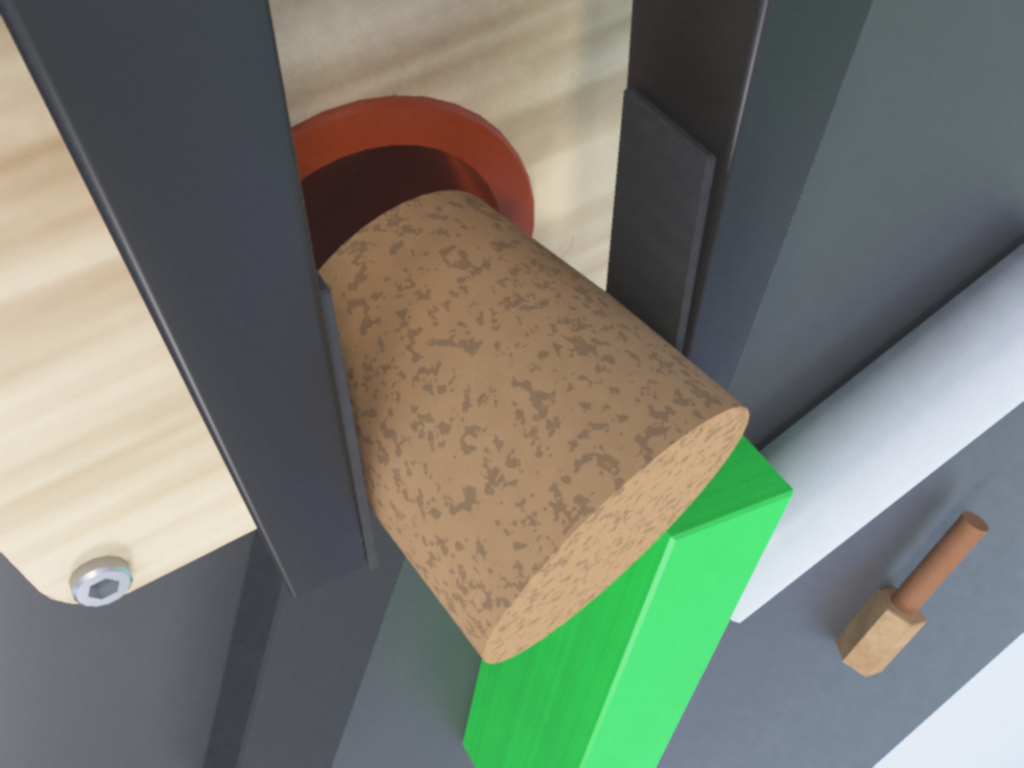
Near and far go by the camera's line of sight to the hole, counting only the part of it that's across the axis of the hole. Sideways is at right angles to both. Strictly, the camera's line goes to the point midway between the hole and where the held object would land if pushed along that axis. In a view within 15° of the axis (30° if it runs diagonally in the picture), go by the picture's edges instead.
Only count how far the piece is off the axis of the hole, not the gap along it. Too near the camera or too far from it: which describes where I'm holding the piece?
Too near the camera.
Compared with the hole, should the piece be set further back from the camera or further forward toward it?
Further back
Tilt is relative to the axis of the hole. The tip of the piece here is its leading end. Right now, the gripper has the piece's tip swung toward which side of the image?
Left
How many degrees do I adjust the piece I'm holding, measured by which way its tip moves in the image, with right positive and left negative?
8°
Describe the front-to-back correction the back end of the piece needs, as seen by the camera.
Leaning toward the camera
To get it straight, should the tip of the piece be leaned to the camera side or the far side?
Lean it 16° to the far side.
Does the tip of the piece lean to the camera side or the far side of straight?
It leans to the camera side, by 16°.
